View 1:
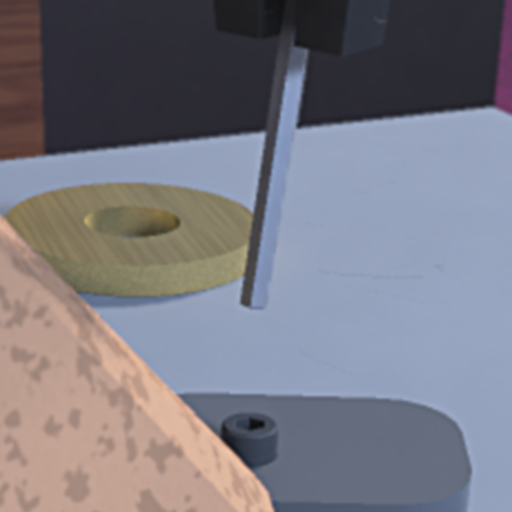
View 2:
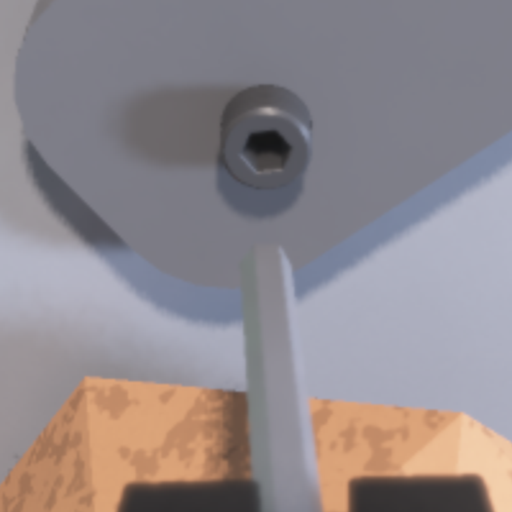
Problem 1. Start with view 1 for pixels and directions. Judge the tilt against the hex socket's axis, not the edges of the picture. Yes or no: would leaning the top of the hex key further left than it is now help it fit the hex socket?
yes
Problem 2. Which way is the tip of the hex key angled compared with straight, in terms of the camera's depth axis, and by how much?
Toward the camera, 5°
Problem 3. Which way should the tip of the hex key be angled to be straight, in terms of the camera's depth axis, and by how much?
Away from the camera, 5°
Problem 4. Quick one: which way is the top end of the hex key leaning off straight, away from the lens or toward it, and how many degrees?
Away from the lens, 5°
